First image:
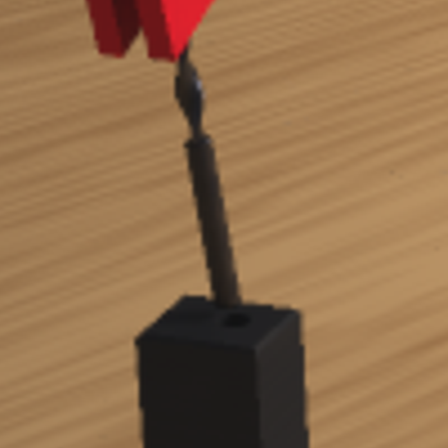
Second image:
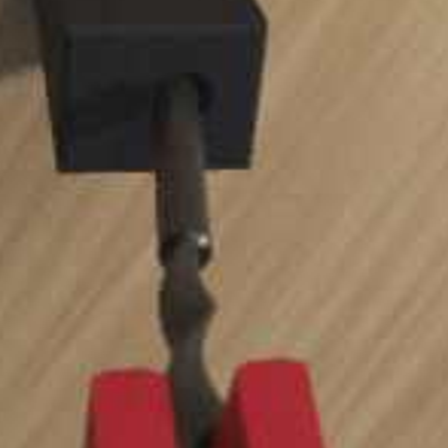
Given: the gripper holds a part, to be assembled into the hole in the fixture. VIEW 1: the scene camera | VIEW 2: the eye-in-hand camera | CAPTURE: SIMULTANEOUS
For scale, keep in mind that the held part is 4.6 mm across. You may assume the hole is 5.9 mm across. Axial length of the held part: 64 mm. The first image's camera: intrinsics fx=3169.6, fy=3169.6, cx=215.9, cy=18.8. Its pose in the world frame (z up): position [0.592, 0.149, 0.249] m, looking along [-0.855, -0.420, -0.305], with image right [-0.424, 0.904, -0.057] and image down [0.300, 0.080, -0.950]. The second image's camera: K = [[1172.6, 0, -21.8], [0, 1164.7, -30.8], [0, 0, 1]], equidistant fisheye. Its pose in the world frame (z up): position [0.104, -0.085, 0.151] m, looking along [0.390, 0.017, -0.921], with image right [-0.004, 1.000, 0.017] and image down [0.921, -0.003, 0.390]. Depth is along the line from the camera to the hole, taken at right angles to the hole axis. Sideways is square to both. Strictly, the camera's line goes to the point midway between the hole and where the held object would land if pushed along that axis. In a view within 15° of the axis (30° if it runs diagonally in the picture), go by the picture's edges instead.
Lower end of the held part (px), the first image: (228, 305)
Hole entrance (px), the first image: (232, 320)
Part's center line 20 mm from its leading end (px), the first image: (207, 189)
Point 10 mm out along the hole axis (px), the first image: (229, 263)
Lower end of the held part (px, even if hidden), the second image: (173, 92)
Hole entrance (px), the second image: (184, 98)
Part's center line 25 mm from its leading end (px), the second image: (183, 231)
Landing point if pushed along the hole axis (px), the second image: (171, 84)
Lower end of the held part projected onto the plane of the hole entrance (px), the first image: (228, 315)

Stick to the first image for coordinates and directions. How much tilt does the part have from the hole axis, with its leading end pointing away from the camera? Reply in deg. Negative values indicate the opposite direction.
-4

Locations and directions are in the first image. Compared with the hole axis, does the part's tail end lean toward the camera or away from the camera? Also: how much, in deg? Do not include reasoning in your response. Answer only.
4° away

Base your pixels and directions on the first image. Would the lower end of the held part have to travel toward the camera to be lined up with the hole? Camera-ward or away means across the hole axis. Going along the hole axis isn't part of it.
Yes

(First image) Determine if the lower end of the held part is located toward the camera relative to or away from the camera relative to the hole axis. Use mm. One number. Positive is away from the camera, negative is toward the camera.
2.2

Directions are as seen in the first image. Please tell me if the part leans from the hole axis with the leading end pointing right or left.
Right

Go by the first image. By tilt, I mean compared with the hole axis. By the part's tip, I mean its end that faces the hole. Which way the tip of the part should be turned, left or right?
It should be turned to the left.
